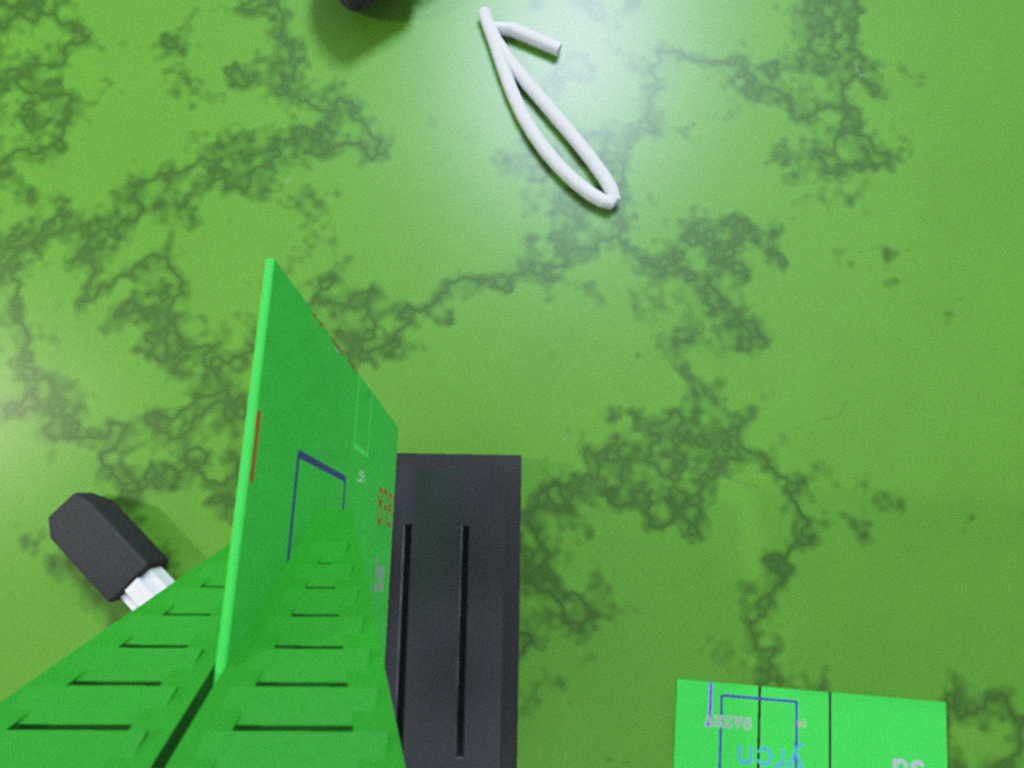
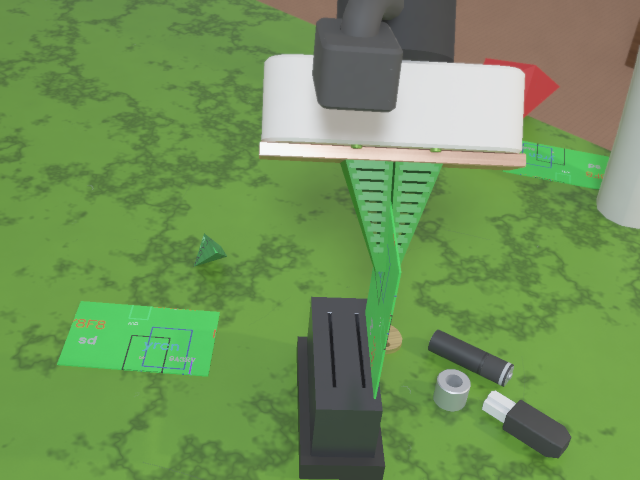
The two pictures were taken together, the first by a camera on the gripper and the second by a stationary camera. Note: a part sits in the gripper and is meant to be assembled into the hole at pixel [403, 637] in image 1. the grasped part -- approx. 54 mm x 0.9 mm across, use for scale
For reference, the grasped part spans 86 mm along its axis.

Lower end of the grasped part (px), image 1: (389, 545)
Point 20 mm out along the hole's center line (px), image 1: (389, 659)
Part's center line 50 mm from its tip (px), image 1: (334, 537)
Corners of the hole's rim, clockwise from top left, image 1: (404, 528), (411, 528), (401, 753), (394, 753)
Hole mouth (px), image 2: (360, 348)
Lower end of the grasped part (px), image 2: (370, 353)
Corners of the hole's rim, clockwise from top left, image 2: (355, 314), (358, 314), (365, 386), (362, 386)
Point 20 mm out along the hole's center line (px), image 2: (364, 320)
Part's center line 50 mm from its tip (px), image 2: (383, 284)
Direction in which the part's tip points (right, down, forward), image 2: [-0.08, 0.72, 0.69]
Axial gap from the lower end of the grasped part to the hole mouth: 20.5 mm
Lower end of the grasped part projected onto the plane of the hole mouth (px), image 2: (365, 382)
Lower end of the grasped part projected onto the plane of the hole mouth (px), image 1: (403, 538)

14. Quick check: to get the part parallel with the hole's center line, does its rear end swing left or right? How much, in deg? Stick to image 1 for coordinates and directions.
Left, 1°

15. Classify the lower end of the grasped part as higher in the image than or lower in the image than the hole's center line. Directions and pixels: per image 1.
Higher

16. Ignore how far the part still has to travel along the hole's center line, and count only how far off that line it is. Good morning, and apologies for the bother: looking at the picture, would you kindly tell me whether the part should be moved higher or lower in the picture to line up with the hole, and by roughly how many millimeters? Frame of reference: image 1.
Lower, by 24.1 mm

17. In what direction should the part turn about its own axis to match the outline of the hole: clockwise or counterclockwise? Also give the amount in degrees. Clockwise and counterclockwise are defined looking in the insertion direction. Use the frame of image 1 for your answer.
0°

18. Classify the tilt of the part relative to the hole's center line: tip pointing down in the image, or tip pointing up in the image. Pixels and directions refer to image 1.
Down

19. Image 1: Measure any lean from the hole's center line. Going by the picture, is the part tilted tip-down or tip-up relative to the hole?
tip-down
